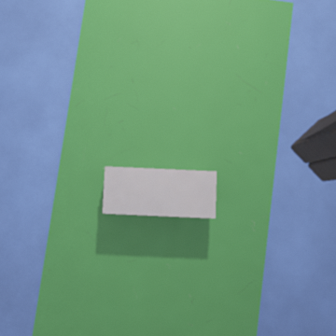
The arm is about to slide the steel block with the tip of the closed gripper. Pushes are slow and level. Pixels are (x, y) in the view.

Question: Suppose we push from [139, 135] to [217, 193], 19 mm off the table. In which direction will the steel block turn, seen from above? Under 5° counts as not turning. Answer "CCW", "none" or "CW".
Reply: CW

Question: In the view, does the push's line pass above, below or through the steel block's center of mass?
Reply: Above it

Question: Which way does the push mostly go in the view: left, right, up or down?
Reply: right
